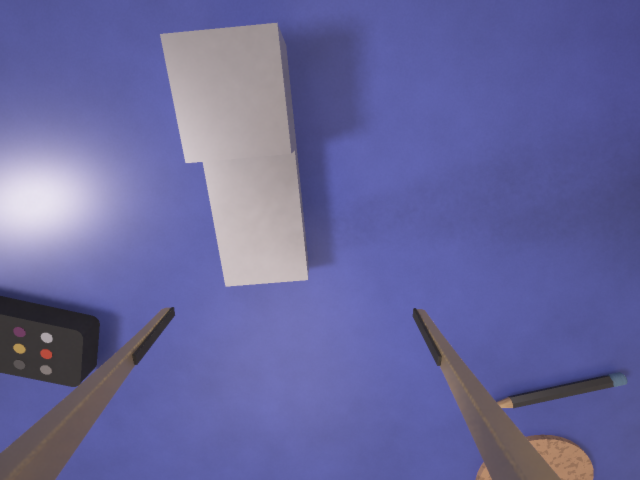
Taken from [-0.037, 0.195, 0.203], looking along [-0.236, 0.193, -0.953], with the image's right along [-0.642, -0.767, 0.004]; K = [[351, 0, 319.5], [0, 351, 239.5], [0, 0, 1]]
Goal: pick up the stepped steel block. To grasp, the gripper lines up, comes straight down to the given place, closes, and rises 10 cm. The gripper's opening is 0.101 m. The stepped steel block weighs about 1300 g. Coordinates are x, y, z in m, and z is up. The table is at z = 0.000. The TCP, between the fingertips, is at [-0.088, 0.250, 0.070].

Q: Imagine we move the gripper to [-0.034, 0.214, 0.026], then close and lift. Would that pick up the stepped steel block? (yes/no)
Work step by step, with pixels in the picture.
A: Open fingertips: [181, 148] and [387, 150]
Their height above the table: 0.026 m
Way in: clear.
The fingers overlap it by 0.015 m from their tips.
Width at the pads: 0.048 m
Once gripped, the pads press on it head-on.
Weight: about 1300 g
Center of mass: [247, 149], 0.006 m horizontally from the middle of where it's gripped
The pads can hold that.
Answer: yes
